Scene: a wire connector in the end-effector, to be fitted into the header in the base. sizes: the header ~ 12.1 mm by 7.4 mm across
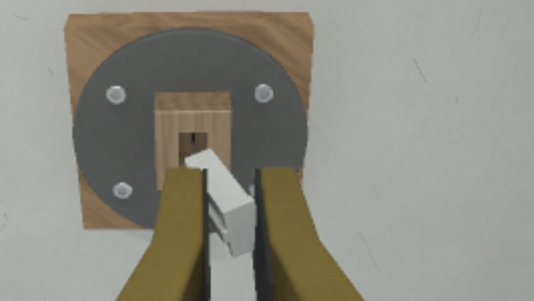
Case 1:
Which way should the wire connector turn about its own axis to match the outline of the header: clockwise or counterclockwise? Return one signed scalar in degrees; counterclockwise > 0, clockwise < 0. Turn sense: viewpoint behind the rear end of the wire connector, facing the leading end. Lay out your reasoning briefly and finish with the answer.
Across its leading end, its midline runs from (189, 177) to (214, 166)
Matched to the header, that would run from (188, 174) to (215, 169)
So it's rolled about 13° counterclockwise
=> -13
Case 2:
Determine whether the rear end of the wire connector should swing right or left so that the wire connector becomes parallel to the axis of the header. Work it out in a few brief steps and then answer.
Leading end at (201, 172)
20 mm back along its center line: (235, 217)
If it were straight, that would be at (203, 221)
The difference has a component of 31.7 px right
At about 4.63 px/mm, that's 31.7 / 4.63 = 6.8 mm
Its rear end leans asin(6.8 / 20) = 20° that way, so its leading end points left
=> left
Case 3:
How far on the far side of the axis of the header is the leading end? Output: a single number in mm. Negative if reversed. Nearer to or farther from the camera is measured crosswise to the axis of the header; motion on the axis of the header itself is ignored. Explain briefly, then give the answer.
Leading end at (201, 172), header at (193, 153)
Gap along the axis ≈ 13.9 mm
Pushed straight in, it lands at (200, 142)
Its miss has a component of 10.2 px towards the camera
Scale that way ≈ 3.4 px/mm
Offset = 10.2 / 3.4 = 3.0 mm
=> -3.0
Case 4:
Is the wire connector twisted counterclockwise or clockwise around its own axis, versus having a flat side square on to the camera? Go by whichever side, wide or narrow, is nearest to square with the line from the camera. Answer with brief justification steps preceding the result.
Across its leading end, its midline runs from (189, 177) to (214, 166)
Square to the camera, that would run from (190, 180) to (213, 163)
So it's rolled about 18° clockwise
=> clockwise
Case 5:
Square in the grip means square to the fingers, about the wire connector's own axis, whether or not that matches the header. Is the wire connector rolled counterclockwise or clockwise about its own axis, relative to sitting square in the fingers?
counterclockwise
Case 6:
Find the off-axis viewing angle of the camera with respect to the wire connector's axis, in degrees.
37
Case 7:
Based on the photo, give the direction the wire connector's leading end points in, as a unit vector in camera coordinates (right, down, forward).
[-0.28, -0.55, 0.79]
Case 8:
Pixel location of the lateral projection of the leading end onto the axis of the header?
(193, 182)
